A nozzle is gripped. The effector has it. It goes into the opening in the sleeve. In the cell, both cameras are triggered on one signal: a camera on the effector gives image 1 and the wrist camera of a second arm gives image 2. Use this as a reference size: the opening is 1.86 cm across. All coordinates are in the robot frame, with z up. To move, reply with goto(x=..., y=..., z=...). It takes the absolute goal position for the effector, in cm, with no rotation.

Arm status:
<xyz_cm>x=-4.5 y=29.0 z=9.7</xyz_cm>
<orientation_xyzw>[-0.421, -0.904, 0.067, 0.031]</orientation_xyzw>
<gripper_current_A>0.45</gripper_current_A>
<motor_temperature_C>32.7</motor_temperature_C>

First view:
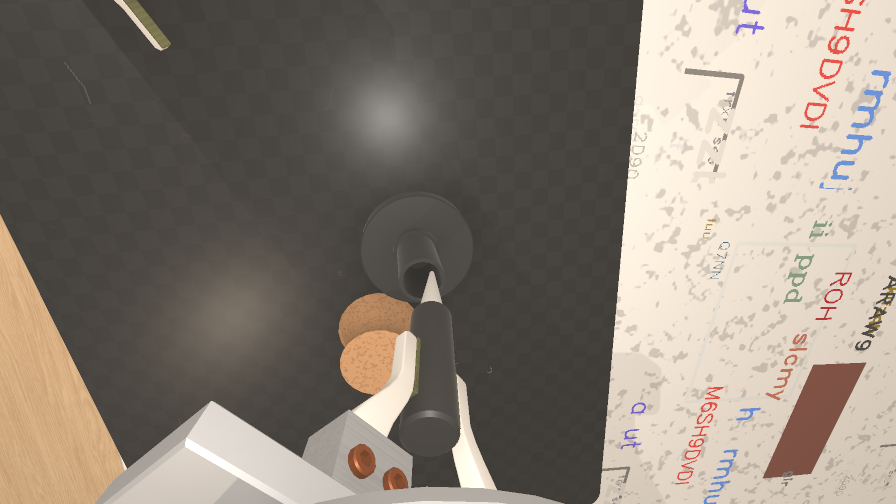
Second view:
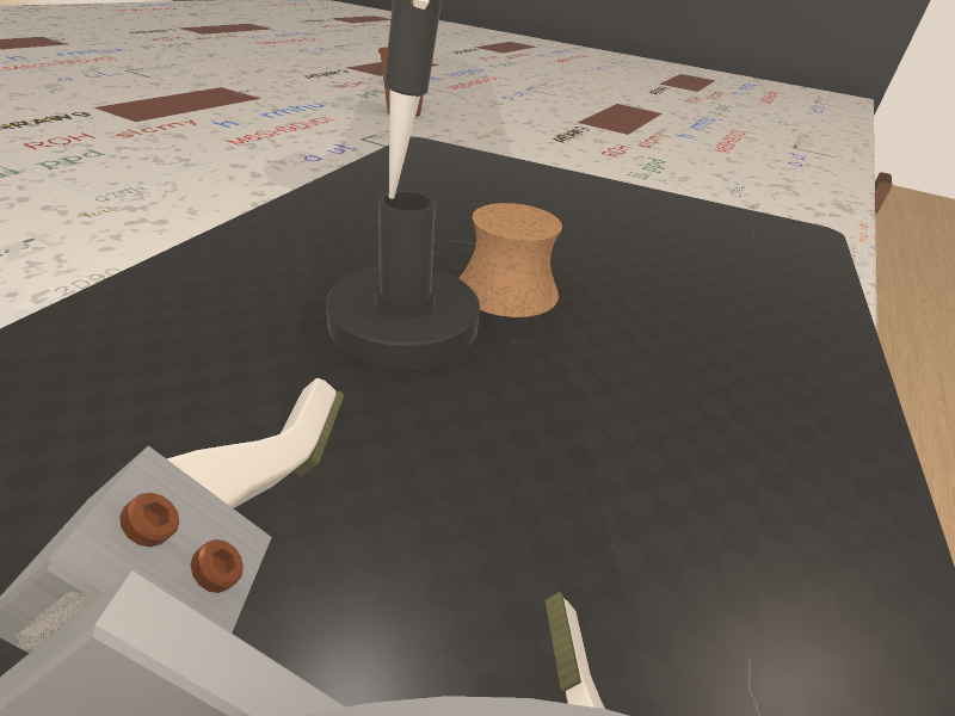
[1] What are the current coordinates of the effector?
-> x=-4.5 y=29.0 z=9.7
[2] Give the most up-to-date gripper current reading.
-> 0.45 A
